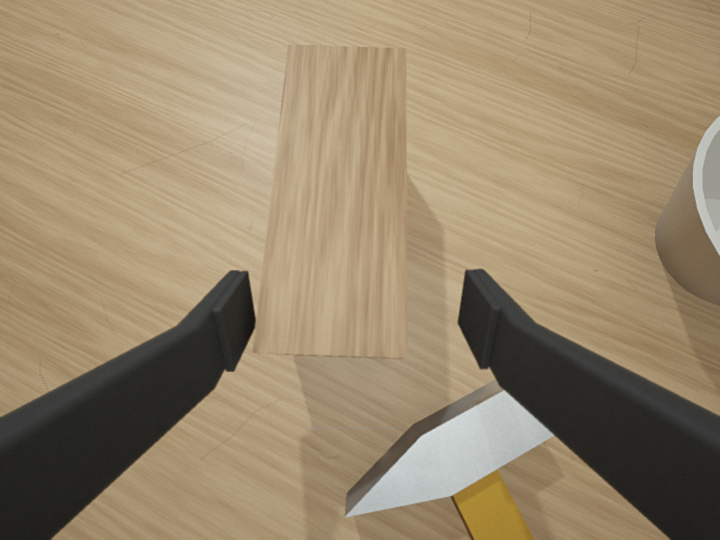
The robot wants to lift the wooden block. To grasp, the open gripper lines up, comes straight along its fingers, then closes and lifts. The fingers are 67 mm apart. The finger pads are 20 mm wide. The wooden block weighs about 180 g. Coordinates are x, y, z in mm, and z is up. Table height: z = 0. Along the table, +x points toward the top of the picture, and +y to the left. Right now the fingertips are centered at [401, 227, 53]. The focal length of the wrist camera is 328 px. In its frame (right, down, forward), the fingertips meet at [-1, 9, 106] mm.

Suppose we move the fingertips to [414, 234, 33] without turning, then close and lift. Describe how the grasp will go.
It's held firmly, and lifts cleanly.
